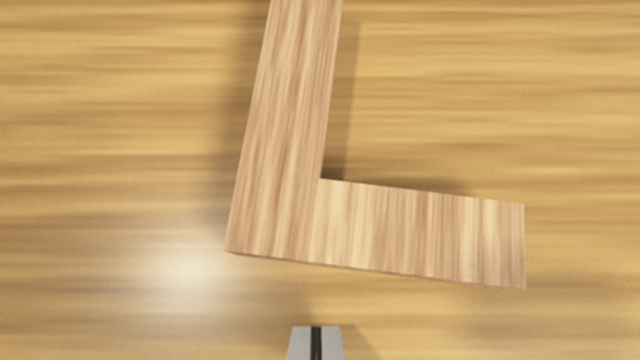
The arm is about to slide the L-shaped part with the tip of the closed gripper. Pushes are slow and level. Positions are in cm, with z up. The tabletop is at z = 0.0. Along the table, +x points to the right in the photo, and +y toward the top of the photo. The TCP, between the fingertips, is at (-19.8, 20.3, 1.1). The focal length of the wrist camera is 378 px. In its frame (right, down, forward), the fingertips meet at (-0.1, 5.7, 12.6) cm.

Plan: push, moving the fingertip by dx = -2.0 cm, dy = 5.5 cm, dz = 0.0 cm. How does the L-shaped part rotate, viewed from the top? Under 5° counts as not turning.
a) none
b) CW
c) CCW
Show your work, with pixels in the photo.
The push goes from (316, 350) to (263, 190).
In the photo, it goes mostly up.
The center of mass is at (336, 164).
The push's line passes left of the center of mass.
Pushing up, left of the center of mass, turns it clockwise.
Answer: b
